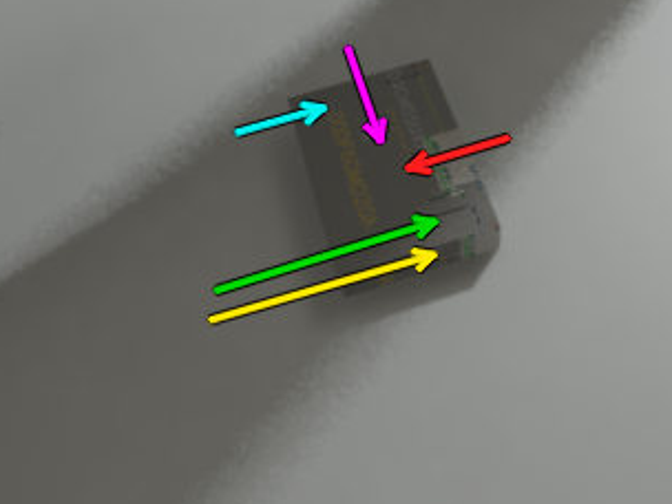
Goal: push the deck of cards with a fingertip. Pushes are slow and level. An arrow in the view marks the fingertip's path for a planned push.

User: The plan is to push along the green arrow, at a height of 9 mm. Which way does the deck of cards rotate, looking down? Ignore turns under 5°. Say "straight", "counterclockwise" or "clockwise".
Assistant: counterclockwise

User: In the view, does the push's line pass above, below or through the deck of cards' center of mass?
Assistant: Below it

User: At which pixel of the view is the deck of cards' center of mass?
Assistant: [389, 170]

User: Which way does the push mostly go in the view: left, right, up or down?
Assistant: right

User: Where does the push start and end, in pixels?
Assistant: From [217, 290] to [434, 221]
